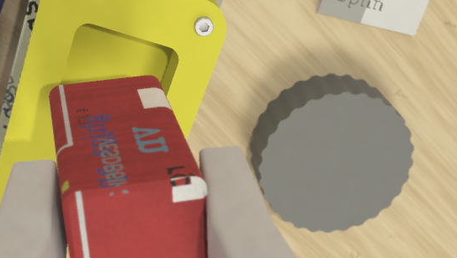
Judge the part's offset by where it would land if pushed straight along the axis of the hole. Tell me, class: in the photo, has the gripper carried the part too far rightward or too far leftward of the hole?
It has carried it too far leftward.
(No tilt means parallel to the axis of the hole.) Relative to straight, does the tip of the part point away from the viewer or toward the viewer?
toward
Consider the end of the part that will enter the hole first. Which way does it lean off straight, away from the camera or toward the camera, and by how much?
Toward the camera, 1.6°
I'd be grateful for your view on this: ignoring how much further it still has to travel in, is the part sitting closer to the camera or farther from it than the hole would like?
farther
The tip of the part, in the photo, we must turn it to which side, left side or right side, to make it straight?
right
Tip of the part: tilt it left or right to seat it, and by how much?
Right by 5.6°
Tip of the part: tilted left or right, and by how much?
Left by 5.6°
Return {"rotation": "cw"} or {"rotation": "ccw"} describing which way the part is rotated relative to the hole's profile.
{"rotation": "ccw"}
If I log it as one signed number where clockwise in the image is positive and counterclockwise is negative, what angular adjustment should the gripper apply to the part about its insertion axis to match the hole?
21.8°
